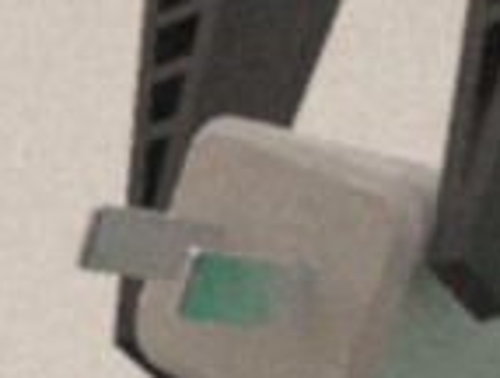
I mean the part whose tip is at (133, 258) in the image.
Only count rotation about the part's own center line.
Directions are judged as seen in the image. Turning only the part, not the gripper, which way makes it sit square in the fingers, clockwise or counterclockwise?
counterclockwise
